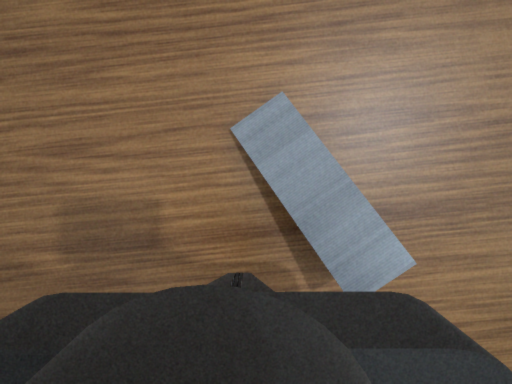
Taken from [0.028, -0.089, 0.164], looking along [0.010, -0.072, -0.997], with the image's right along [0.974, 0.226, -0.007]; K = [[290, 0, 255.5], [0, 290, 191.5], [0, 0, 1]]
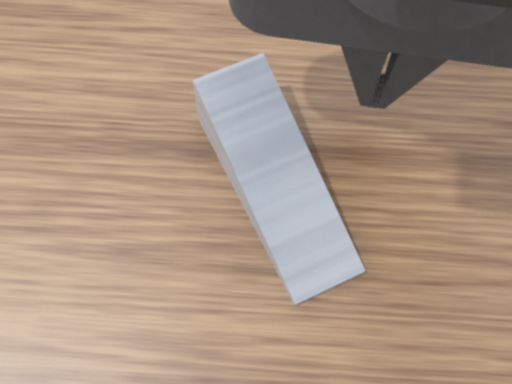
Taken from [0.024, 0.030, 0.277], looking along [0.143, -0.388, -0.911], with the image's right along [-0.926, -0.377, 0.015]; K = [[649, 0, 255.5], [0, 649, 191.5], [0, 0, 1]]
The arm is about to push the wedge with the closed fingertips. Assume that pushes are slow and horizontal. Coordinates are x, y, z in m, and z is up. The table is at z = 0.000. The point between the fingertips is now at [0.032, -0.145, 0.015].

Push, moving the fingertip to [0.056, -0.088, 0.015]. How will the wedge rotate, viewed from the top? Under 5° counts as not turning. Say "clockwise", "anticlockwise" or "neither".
clockwise

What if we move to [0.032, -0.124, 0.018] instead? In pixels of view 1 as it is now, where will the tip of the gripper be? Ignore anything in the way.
[248, 239]

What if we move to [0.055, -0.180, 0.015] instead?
[267, 348]

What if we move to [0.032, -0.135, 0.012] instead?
[244, 256]

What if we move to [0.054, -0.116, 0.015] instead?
[293, 233]
